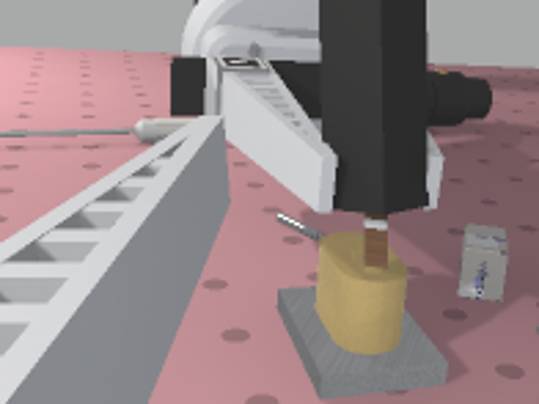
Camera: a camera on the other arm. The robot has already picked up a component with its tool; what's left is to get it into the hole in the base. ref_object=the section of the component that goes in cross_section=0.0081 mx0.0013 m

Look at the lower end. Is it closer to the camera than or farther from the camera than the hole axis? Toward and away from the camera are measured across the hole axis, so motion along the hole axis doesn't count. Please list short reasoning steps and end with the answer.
Lower end at (377, 266), hole at (367, 257)
Gap along the axis ≈ 0.9 mm
Pushed straight in, it lands at (377, 269)
Its miss has a component of 11.2 px closer to the camera
Scale that way ≈ 1.39 px/mm
Offset = 11.2 / 1.39 = 8.1 mm
Final answer: Closer
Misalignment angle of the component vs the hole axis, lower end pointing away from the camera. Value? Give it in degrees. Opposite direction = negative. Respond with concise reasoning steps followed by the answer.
If it were straight, the component would be seen about 67° from end-on
It's seen about 77° from end-on
Its back end leans 77 - 67 = 10° farther from the camera, so its lower end points closer to the camera
Final answer: -10
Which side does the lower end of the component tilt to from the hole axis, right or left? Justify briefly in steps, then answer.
Lower end at (377, 266)
50 mm back along its center line: (374, 83)
If it were straight, that would be at (394, 86)
The difference has a component of 20.9 px left
At about 3.81 px/mm, that's 20.9 / 3.81 = 5.5 mm
Its back end leans asin(5.5 / 50) = 6° that way, so its lower end points right
Final answer: Right
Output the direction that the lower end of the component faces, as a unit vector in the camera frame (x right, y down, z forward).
[0.02, 1.00, 0.08]
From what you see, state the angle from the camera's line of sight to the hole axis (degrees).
68
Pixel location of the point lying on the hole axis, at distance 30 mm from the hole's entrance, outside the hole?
(376, 155)
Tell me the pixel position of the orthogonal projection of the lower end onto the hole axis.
(367, 254)
